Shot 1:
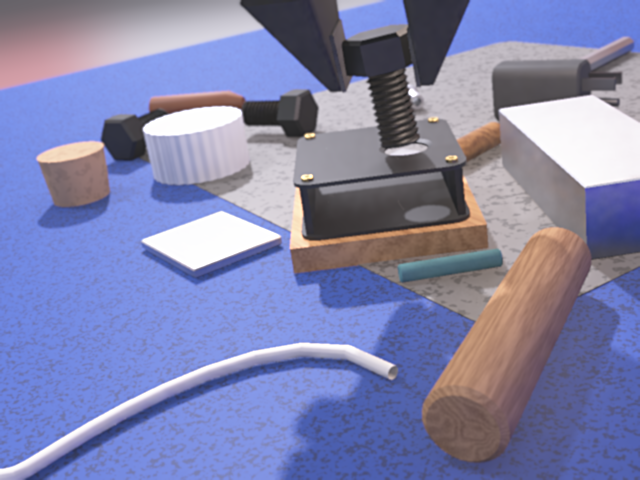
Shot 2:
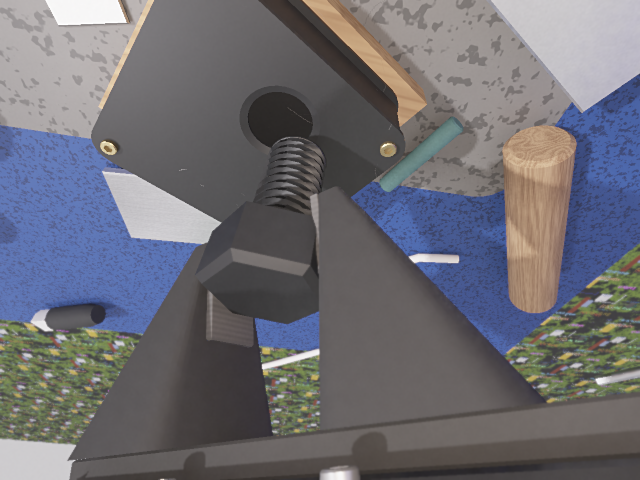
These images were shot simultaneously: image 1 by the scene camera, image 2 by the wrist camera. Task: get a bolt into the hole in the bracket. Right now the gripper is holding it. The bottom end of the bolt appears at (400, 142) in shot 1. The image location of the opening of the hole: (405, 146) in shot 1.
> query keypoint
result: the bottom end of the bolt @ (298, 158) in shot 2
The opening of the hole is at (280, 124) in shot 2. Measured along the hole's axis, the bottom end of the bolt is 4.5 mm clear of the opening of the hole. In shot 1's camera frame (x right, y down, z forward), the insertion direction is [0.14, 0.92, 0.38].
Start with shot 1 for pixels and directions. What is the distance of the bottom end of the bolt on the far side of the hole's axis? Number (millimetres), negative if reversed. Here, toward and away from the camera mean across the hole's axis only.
-8.6

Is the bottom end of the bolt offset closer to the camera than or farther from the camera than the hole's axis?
Closer

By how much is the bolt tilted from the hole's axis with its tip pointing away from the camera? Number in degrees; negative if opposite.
-1

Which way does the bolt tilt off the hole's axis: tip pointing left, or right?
Right

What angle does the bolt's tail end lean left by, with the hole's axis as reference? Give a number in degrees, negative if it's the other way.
6

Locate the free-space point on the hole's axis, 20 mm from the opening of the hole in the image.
(400, 97)

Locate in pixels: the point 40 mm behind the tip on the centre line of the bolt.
(378, 39)

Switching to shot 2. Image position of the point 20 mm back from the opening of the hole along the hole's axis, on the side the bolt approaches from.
(269, 172)

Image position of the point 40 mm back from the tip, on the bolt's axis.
(266, 285)

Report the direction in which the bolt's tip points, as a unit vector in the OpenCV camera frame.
[0.13, -0.79, 0.61]

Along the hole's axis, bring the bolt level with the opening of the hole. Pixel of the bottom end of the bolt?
(299, 148)

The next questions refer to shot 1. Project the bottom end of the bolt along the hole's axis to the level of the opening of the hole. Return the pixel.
(401, 153)

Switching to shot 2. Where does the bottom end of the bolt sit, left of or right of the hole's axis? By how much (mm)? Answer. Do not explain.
Right, 6.2 mm

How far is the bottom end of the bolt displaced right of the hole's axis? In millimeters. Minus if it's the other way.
6.2
